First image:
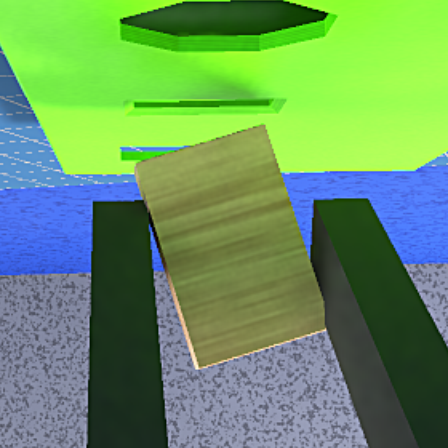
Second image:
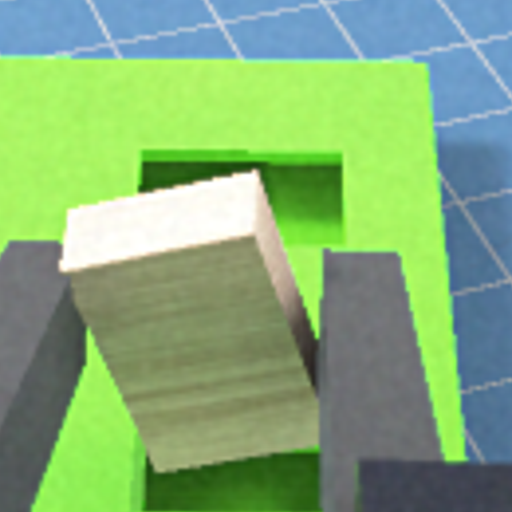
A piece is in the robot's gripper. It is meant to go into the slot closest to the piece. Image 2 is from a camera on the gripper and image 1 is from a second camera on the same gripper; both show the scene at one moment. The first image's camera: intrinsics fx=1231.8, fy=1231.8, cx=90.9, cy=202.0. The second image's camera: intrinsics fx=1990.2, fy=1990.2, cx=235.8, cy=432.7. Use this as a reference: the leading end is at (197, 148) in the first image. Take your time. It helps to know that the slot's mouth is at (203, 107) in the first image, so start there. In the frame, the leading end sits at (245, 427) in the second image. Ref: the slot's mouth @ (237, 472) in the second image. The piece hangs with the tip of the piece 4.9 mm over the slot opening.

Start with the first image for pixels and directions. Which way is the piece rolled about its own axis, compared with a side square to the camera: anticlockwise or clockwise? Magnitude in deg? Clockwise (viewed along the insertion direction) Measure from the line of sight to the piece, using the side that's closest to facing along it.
7° clockwise
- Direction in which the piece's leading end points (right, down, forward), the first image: [-0.29, -0.95, 0.13]
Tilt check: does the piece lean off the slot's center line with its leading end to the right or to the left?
Left
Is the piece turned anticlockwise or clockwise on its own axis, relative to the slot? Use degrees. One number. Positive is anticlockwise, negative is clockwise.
-2
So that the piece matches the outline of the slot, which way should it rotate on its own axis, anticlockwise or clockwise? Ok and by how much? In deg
2° anticlockwise
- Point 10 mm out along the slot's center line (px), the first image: (204, 189)
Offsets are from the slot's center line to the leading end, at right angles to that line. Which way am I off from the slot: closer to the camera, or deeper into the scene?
Deeper into the scene.
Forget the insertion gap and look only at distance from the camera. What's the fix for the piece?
Move it toward the camera.
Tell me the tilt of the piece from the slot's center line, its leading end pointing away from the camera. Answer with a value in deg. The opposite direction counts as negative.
+1
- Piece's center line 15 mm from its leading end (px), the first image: (235, 267)
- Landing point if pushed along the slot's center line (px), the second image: (245, 465)
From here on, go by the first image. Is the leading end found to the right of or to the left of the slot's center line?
Left
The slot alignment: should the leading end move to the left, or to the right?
Right
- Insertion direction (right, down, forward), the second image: [-0.01, 0.70, 0.72]
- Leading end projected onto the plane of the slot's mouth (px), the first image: (197, 108)
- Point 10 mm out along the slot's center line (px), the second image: (237, 393)
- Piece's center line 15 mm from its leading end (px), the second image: (195, 309)
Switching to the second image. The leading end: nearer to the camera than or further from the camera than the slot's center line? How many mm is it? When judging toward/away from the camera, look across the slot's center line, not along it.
0.9 mm further
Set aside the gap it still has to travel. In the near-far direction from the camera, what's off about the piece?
It's too far from the camera.
